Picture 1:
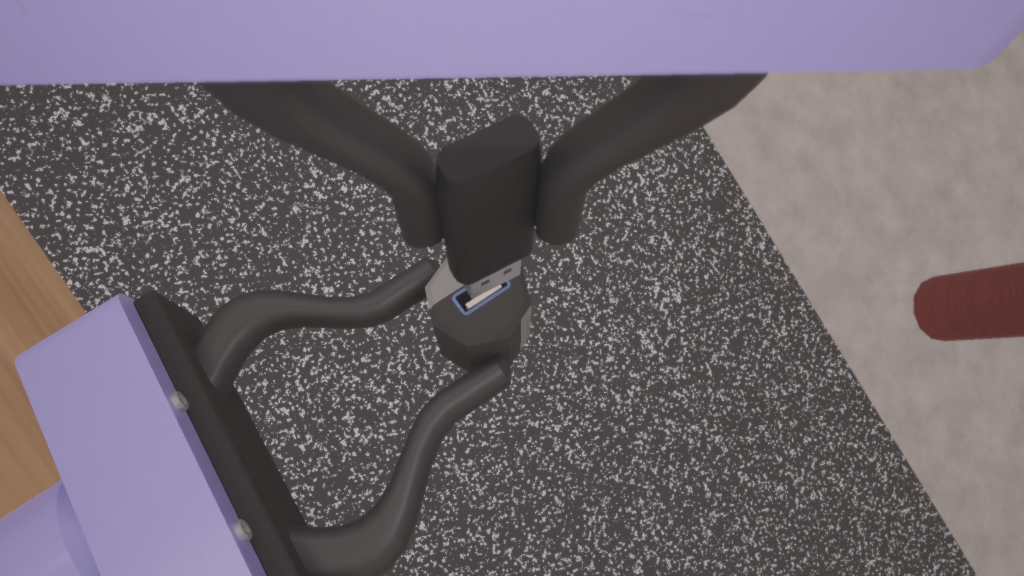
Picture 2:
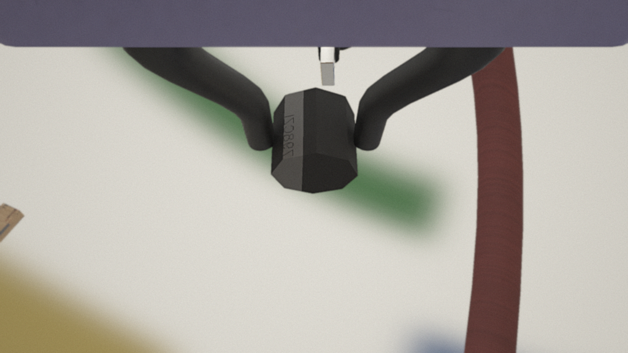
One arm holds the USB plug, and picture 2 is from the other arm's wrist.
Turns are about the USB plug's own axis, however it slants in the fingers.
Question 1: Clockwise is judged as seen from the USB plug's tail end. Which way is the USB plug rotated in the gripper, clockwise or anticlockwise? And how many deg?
Anticlockwise, 28°
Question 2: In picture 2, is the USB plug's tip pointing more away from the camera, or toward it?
Toward
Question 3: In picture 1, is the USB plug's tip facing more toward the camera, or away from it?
Away
